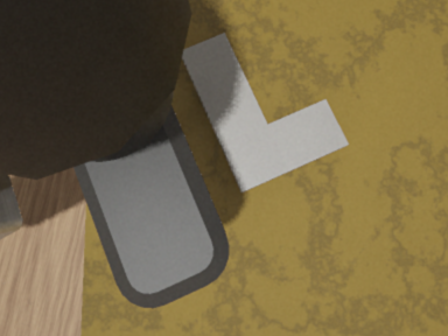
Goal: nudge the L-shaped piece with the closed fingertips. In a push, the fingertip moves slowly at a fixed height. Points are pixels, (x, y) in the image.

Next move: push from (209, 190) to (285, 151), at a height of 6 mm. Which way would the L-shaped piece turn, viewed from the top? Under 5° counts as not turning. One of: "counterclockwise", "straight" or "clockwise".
counterclockwise
